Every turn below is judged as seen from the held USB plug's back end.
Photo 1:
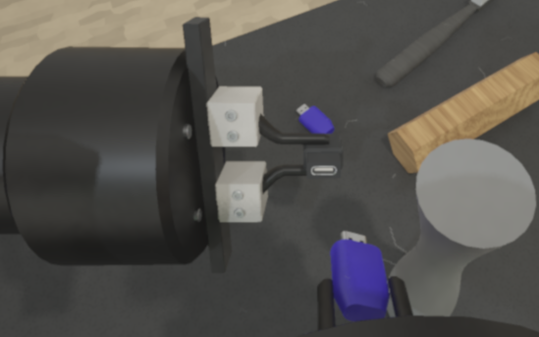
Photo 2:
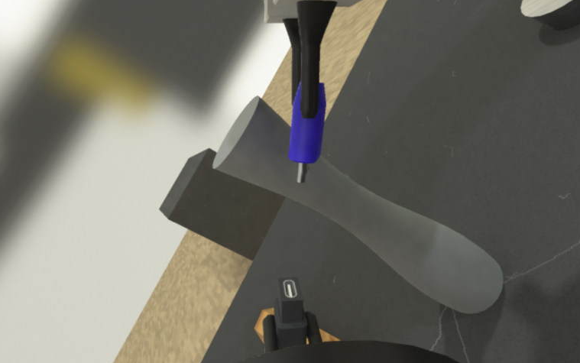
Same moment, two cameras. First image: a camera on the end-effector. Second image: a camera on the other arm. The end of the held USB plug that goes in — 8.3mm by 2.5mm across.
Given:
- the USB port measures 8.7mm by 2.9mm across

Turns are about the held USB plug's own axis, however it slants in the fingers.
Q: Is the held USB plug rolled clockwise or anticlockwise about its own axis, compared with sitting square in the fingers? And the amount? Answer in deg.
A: 19.9° clockwise
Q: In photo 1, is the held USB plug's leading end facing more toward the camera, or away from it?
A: Away
